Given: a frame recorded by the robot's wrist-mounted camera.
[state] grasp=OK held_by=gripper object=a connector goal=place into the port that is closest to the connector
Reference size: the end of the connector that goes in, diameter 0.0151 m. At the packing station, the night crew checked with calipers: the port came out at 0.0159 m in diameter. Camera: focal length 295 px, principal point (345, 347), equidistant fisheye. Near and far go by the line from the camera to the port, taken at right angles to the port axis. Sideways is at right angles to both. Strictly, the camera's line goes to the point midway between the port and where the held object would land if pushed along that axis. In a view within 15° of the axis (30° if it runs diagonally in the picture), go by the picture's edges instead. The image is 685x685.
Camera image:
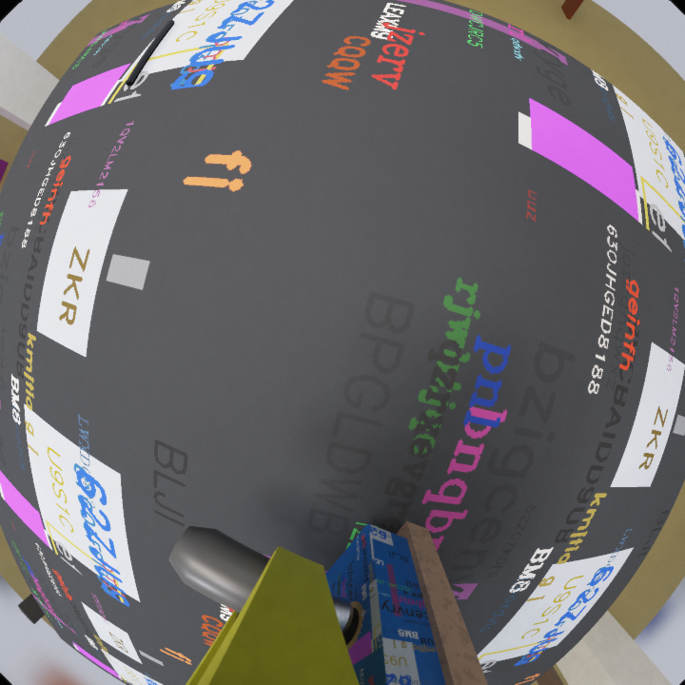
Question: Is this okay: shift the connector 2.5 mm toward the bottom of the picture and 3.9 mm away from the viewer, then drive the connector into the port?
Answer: Yes. It's already straight, so go ahead.

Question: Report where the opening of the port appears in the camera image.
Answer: (346, 627)

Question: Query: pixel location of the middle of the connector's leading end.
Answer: (344, 619)

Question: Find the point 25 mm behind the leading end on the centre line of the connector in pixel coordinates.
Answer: (270, 592)

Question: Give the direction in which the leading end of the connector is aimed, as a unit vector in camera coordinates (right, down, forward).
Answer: [0.87, 0.49, 0.01]

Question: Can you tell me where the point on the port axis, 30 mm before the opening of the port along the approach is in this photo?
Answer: (260, 596)

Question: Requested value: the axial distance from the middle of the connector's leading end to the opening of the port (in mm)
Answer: 3.3

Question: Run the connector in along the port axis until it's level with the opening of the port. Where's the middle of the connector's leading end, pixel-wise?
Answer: (353, 622)
